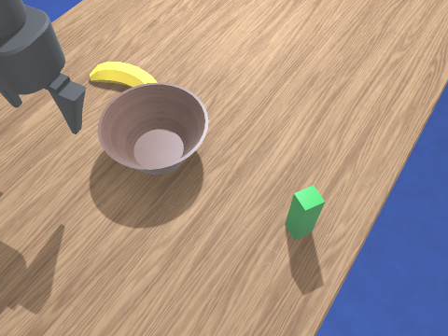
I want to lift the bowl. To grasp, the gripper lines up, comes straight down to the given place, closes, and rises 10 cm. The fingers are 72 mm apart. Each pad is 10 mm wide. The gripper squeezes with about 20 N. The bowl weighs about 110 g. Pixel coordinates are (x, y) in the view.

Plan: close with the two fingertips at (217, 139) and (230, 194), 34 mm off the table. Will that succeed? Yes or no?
No
